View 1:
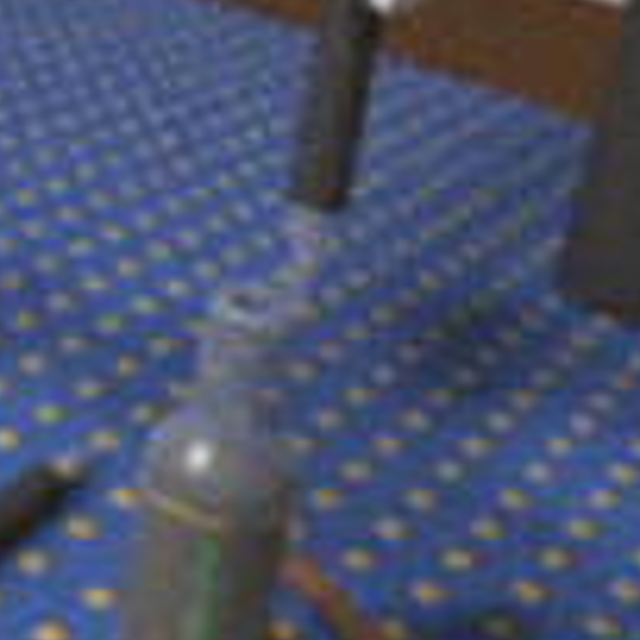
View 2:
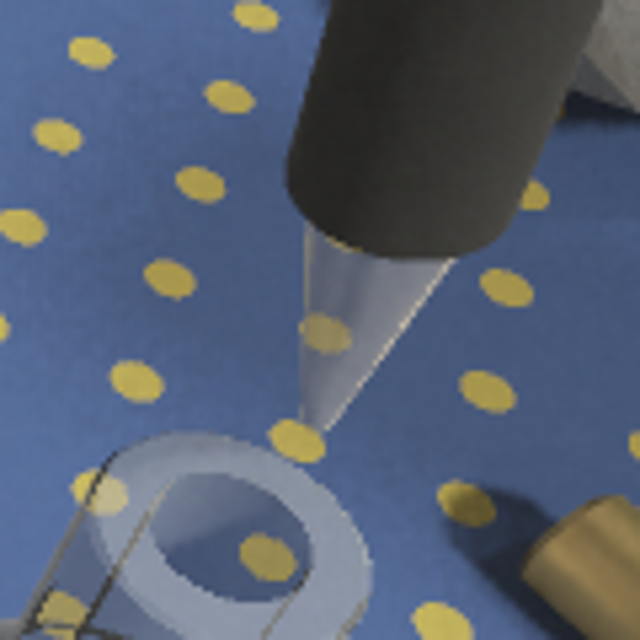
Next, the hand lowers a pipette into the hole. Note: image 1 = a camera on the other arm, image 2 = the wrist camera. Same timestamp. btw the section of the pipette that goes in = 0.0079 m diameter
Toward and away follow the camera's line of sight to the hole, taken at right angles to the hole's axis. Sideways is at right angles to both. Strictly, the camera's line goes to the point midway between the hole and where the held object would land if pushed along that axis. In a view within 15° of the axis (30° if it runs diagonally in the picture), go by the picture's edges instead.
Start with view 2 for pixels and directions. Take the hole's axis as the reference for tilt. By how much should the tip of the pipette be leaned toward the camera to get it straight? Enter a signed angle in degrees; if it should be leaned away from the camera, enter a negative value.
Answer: 7°
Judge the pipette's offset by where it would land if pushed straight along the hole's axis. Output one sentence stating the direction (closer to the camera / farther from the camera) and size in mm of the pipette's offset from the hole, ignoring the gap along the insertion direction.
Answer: The pipette is 9.4 mm farther from the camera.
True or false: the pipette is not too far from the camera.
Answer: False
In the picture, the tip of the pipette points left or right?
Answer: right
